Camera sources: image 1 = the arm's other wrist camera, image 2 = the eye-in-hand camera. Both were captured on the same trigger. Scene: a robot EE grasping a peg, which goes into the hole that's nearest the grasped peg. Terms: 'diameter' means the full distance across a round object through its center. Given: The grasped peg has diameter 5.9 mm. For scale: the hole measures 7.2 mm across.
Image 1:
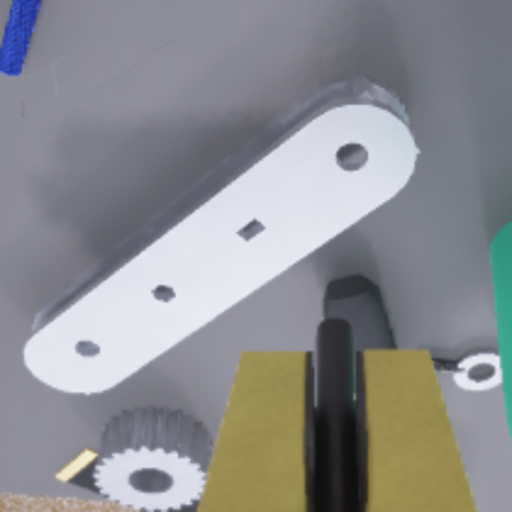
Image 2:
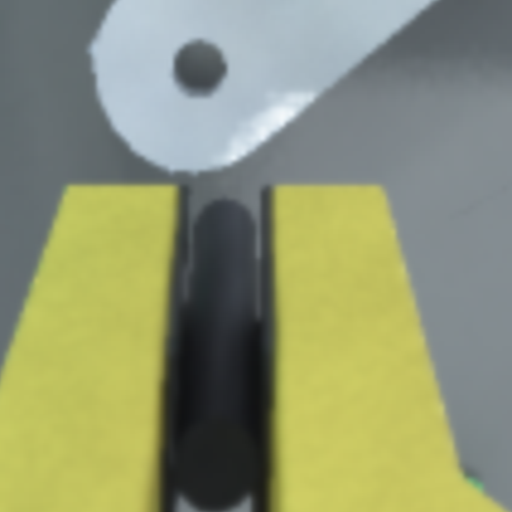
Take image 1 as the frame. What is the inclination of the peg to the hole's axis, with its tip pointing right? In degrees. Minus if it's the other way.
3

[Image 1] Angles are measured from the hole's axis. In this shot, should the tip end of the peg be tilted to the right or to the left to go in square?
It should be tilted to the left.

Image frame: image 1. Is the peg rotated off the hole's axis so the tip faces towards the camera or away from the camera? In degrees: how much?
Away, 2°

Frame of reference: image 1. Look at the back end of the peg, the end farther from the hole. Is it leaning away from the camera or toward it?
Toward it

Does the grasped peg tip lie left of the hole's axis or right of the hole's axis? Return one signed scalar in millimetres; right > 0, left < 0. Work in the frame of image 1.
-6.5

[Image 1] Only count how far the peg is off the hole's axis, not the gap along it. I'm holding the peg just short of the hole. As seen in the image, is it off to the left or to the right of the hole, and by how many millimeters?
To the left, 6.5 mm

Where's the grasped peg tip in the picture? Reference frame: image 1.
[334, 330]

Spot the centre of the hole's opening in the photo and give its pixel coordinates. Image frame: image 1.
[351, 157]

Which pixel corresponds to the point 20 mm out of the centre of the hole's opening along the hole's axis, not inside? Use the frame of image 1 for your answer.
[359, 213]

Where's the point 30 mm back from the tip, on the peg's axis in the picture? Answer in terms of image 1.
[336, 487]

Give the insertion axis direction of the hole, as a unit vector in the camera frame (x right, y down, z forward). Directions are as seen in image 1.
[-0.04, -0.68, 0.73]

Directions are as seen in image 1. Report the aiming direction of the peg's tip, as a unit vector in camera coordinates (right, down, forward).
[0.01, -0.66, 0.75]

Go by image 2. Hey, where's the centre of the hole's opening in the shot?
[199, 69]

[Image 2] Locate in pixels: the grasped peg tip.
[224, 232]

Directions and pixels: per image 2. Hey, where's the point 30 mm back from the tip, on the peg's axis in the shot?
[218, 412]

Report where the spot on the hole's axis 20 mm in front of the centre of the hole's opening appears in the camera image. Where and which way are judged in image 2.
[185, 119]

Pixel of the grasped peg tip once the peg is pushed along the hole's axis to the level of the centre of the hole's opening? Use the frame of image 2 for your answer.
[248, 71]

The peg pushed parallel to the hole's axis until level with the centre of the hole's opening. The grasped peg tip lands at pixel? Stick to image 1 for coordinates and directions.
[321, 158]
